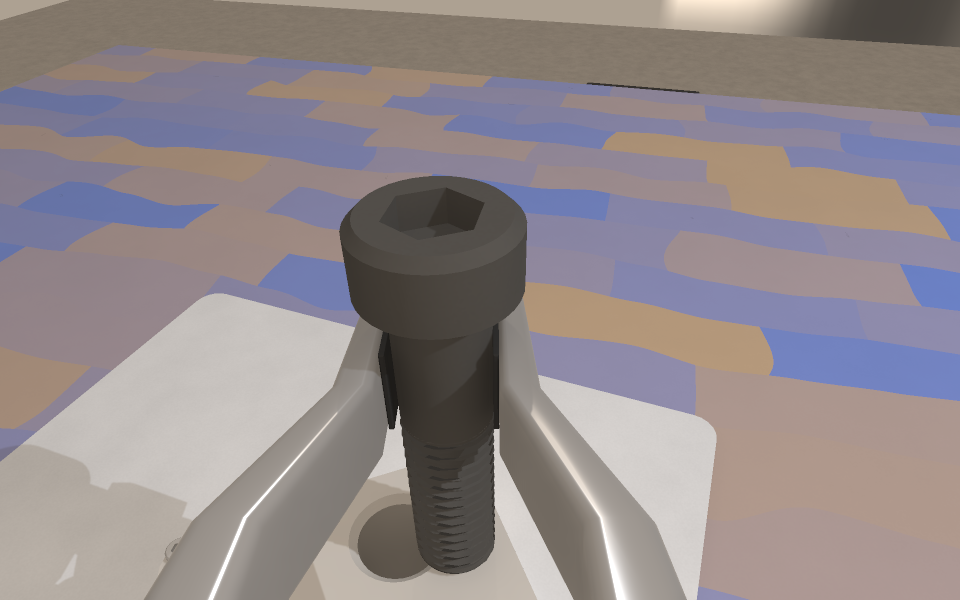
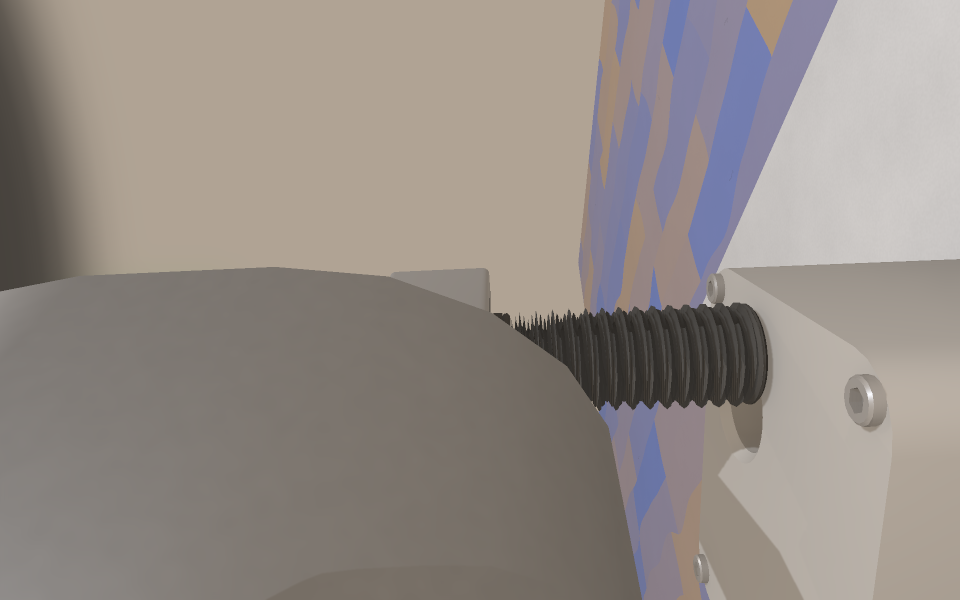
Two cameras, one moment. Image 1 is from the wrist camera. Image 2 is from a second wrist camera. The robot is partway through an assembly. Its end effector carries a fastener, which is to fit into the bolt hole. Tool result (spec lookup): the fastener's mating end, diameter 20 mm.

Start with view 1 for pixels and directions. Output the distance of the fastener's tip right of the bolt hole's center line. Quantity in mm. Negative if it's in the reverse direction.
14.1
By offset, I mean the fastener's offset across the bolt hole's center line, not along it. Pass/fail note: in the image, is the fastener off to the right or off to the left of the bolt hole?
Off to the right
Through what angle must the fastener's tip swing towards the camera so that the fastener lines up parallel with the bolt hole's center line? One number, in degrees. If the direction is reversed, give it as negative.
-1
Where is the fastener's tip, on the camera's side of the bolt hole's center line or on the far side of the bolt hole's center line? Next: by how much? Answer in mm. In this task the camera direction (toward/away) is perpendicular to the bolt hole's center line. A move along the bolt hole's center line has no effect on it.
4.2 mm to the camera's side
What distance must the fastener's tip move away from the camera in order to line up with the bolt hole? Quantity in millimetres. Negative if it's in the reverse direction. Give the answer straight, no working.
4.2
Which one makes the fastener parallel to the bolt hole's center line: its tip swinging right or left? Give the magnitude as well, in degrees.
1° left
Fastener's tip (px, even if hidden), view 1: (456, 539)
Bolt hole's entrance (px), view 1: (398, 535)
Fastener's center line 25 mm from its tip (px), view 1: (451, 475)
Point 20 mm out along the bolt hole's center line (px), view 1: (391, 485)
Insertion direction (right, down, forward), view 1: [0.01, 0.80, 0.60]
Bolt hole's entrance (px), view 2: (738, 400)
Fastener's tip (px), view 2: (749, 353)
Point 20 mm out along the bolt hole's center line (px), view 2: (640, 403)
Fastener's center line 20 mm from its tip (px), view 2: (643, 357)
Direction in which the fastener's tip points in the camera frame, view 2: [1.00, -0.04, -0.05]
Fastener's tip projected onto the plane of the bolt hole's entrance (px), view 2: (755, 353)
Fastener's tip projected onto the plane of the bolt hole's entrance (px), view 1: (456, 541)
